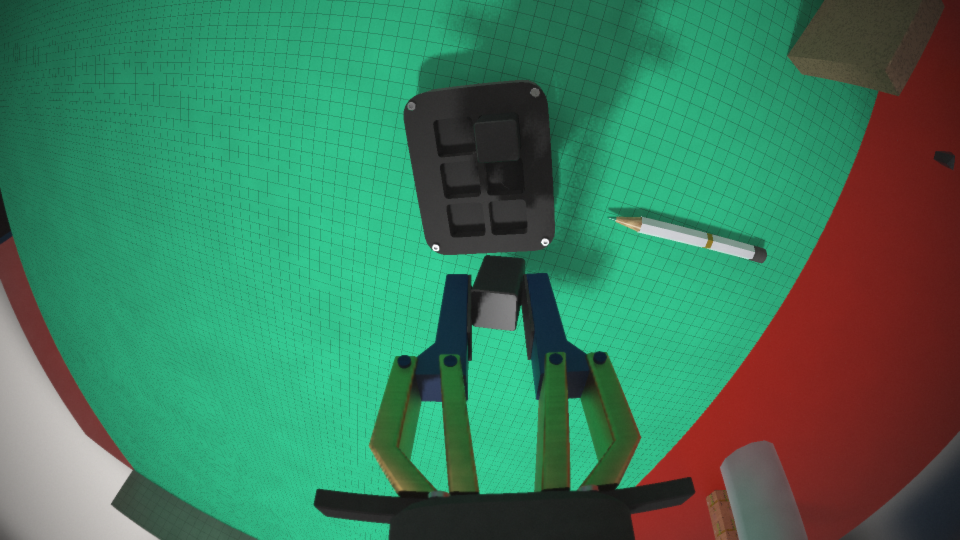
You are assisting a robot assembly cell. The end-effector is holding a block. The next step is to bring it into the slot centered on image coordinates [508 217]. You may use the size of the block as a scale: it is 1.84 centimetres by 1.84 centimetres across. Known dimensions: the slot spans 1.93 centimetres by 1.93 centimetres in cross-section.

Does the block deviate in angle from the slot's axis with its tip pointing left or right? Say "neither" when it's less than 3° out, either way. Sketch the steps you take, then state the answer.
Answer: Tip at (504, 273)
20 mm back along its center line: (497, 299)
If it were straight, that would be at (501, 298)
The difference has a component of 4.2 px left
At about 2.46 px/mm, that's 4.2 / 2.46 = 1.7 mm
Its back end leans asin(1.7 / 20) = 5° that way, so its tip points right
Final answer: Right
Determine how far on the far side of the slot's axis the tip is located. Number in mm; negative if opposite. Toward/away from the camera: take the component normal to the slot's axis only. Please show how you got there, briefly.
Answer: Tip at (504, 273), slot at (508, 217)
Gap along the axis ≈ 37.9 mm
Pushed straight in, it lands at (508, 237)
Its miss has a component of 19.9 px to the far side
Scale that way ≈ 1.73 px/mm
Offset = 19.9 / 1.73 = 11.5 mm
Final answer: 11.5
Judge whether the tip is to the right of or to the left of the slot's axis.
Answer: Right
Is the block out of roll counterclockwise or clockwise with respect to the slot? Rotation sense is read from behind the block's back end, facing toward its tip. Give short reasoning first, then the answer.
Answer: Across its tip, its midline runs from (485, 272) to (523, 275)
Matched to the slot, that would run from (485, 273) to (523, 273)
So it's rolled about 6° clockwise
Final answer: Clockwise
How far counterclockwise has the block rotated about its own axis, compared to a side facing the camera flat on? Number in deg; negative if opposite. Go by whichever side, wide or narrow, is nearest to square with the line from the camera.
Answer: 13
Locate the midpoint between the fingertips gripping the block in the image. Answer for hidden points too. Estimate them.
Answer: (497, 288)
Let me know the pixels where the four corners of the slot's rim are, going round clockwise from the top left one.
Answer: (487, 201), (525, 199), (528, 233), (491, 235)
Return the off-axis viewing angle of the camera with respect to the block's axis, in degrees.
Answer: 32°
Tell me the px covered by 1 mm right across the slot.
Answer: 1.9
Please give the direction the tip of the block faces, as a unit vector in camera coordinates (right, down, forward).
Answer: [0.20, -0.50, 0.84]
